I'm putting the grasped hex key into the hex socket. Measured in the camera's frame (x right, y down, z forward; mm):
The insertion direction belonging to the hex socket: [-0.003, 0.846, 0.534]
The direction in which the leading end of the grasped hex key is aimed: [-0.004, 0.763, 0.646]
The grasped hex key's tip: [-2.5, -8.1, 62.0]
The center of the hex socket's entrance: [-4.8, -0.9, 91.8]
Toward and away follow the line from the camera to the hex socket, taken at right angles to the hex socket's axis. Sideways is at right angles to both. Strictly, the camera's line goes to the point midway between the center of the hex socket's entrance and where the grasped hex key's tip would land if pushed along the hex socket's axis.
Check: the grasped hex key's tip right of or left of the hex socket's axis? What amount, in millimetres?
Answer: Right, 1.1 mm
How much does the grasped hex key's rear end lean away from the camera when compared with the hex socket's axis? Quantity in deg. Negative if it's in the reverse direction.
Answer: -8
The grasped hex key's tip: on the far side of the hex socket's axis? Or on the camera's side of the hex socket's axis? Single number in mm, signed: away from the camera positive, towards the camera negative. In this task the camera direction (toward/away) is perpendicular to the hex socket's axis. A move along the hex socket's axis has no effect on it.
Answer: -21.4
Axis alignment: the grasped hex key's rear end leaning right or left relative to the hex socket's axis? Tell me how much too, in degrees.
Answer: 0 deg
